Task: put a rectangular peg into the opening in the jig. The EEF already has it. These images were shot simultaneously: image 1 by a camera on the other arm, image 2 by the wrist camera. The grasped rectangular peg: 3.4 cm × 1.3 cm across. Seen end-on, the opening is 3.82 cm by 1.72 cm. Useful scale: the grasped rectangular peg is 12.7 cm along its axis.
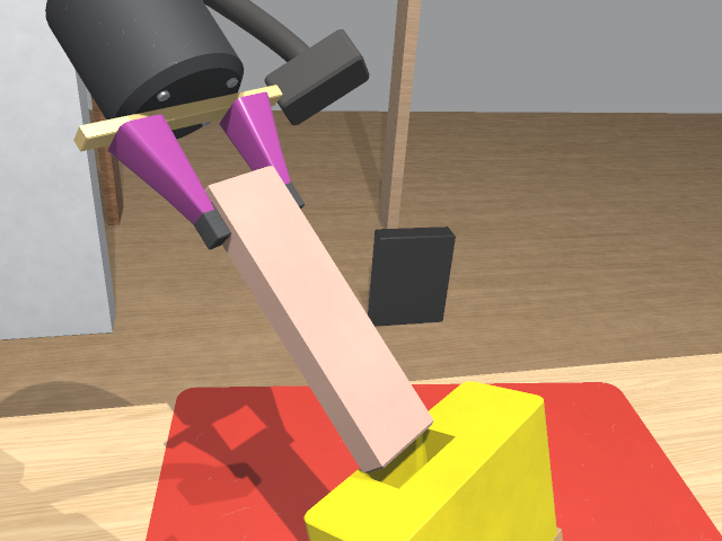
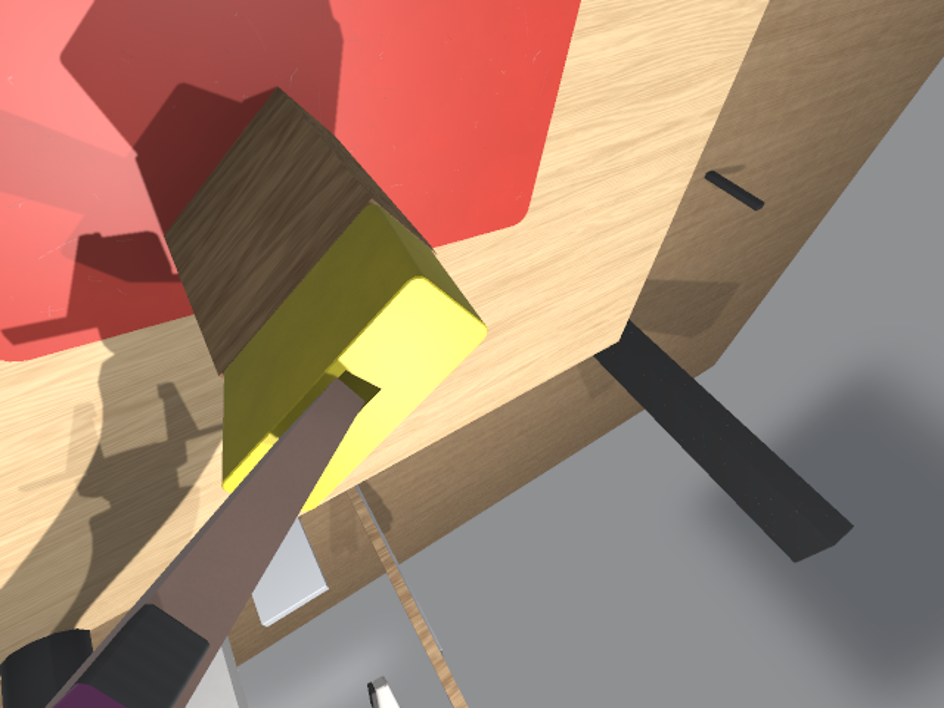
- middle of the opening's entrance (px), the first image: [411, 455]
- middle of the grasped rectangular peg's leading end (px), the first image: [400, 448]
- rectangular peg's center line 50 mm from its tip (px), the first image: [334, 341]
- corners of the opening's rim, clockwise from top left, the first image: [364, 475], [421, 426], [455, 436], [398, 489]
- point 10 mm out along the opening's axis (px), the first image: [407, 433]
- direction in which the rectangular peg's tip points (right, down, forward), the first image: [0.53, 0.84, -0.07]
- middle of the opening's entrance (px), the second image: [330, 414]
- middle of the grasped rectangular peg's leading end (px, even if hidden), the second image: [321, 419]
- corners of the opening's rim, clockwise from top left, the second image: [345, 370], [381, 388], [317, 455], [278, 441]
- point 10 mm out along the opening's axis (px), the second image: [335, 433]
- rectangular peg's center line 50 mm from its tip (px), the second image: [262, 499]
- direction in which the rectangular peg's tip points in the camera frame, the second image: [0.01, -0.29, 0.96]
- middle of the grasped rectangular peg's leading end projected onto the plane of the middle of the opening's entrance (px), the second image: [320, 413]
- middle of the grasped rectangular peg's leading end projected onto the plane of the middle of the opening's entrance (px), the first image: [402, 455]
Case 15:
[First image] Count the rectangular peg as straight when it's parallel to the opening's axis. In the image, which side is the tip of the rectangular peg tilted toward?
Right
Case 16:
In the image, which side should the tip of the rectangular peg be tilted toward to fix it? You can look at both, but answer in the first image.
Left
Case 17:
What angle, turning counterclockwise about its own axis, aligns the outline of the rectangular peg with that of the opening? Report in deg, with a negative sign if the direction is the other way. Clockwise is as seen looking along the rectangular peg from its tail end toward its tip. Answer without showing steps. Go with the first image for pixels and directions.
0
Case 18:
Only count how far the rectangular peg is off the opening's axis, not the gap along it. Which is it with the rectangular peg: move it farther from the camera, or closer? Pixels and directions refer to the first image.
Move it closer to the camera, 1.4 mm.
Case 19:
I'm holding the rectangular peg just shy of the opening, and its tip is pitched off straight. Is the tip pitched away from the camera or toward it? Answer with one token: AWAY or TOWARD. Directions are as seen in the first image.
TOWARD
